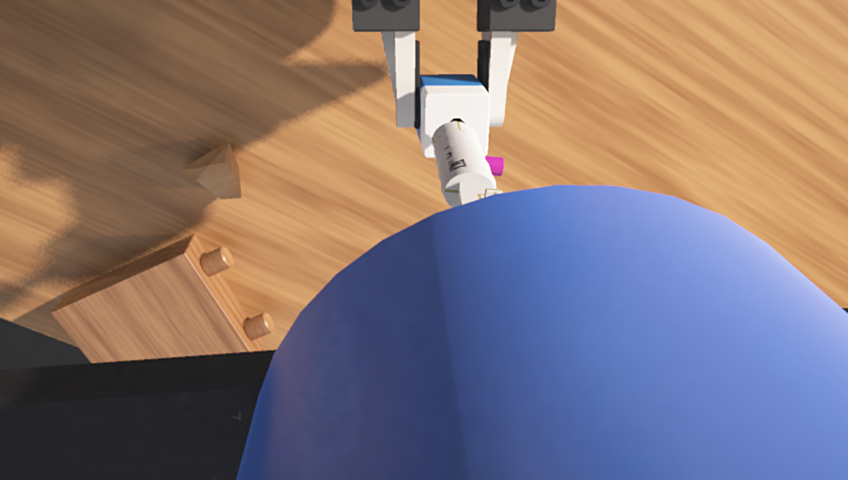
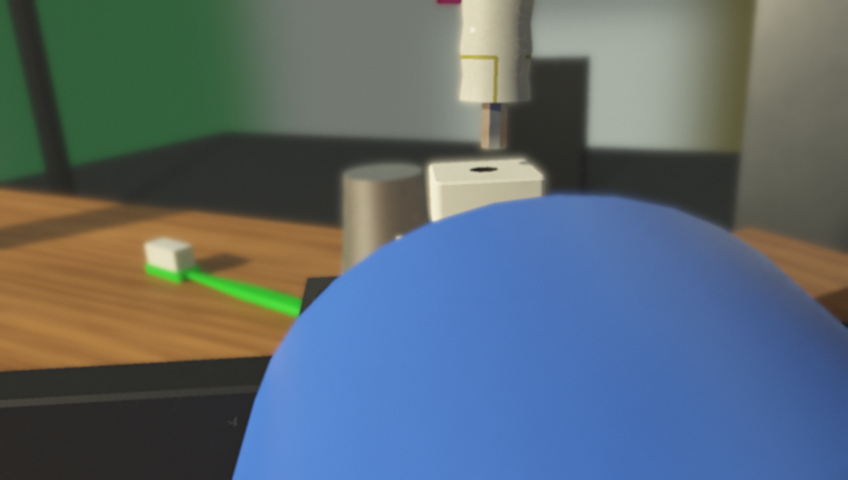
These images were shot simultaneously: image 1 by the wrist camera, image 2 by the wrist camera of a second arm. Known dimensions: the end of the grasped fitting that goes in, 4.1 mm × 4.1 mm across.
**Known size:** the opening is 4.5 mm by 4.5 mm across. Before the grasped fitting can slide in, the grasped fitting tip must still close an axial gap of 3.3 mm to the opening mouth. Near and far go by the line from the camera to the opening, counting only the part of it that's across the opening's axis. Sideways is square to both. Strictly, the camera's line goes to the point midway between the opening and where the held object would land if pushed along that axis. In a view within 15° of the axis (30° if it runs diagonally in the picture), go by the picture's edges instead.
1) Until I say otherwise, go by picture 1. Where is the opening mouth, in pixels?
[456, 126]

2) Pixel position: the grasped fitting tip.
[451, 131]

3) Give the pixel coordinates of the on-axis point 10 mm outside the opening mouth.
[462, 138]

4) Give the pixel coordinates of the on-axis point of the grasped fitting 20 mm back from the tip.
[459, 157]

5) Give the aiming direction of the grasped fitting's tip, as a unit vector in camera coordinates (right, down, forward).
[-0.05, -0.44, 0.90]

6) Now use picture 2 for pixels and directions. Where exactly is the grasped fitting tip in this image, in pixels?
[493, 147]

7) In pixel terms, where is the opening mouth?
[483, 169]

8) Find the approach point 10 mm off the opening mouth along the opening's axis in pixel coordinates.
[482, 105]

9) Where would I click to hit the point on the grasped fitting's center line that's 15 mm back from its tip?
[496, 49]

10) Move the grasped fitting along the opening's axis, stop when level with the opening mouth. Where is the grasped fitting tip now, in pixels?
[493, 168]

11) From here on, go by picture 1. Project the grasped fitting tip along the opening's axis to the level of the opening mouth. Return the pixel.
[450, 127]

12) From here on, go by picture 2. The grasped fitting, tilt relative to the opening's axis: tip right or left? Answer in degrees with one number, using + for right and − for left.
-2.5

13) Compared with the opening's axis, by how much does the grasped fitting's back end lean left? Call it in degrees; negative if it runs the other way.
-2.5

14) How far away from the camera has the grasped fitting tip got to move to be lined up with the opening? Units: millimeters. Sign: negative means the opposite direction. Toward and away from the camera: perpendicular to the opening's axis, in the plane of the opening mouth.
-0.6

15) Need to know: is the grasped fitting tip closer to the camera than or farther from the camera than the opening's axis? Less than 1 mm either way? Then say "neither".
neither
